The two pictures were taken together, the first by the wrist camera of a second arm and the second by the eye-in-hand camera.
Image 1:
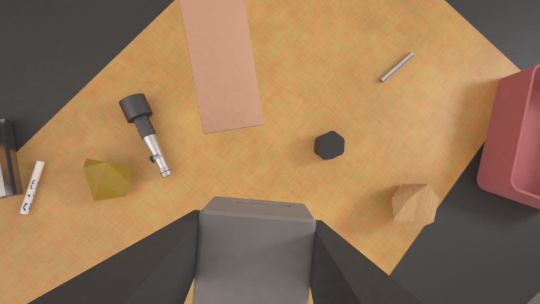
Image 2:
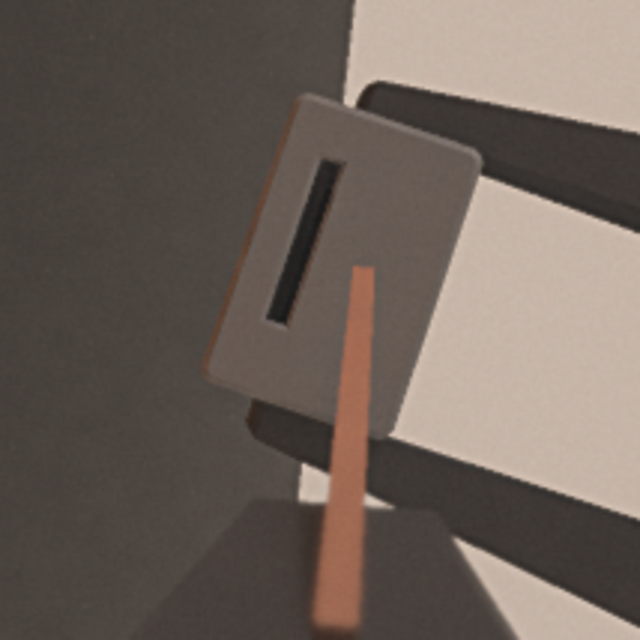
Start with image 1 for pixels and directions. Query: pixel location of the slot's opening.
[262, 203]
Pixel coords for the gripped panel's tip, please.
[234, 129]
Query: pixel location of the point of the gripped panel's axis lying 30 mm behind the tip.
[218, 35]
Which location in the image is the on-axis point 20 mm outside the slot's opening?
[266, 149]
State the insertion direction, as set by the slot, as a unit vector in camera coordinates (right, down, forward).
[-0.09, 1.00, 0.03]
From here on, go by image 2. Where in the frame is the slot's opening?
[303, 241]
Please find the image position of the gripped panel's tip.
[356, 362]
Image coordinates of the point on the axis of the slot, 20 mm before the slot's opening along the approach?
[297, 228]
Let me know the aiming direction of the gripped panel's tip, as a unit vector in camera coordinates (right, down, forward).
[-0.01, -0.13, 0.99]
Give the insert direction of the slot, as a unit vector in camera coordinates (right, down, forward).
[-0.04, 0.12, 0.99]
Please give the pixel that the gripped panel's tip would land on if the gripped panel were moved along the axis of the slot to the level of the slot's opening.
[356, 361]
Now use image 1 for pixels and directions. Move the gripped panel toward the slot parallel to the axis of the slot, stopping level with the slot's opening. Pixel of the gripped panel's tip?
[227, 207]
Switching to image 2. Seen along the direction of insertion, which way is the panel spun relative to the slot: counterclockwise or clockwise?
It's spun counterclockwise.
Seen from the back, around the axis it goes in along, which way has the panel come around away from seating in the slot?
Counterclockwise
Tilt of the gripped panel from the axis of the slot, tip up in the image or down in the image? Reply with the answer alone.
up
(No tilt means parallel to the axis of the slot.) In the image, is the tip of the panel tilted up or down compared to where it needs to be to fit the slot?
up
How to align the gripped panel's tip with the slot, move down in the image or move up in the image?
up
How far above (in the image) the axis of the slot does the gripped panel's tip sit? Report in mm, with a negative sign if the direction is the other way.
-14
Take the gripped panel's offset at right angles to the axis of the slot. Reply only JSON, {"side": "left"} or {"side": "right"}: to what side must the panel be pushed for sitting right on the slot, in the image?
{"side": "left"}
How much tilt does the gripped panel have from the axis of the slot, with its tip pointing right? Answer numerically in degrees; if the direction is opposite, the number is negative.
1
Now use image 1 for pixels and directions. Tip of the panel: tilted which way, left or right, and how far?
14° to the right
